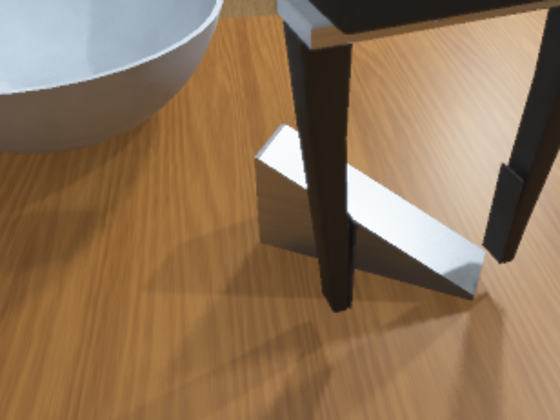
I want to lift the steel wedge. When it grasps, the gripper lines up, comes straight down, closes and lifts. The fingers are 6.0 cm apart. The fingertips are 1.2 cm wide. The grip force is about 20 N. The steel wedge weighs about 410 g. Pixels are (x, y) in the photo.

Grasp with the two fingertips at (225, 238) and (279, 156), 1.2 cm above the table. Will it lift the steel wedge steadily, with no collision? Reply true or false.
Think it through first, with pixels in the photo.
Way in: clear.
Between the pads: nothing. They close 0.2 cm to the side of it.
Answer: false
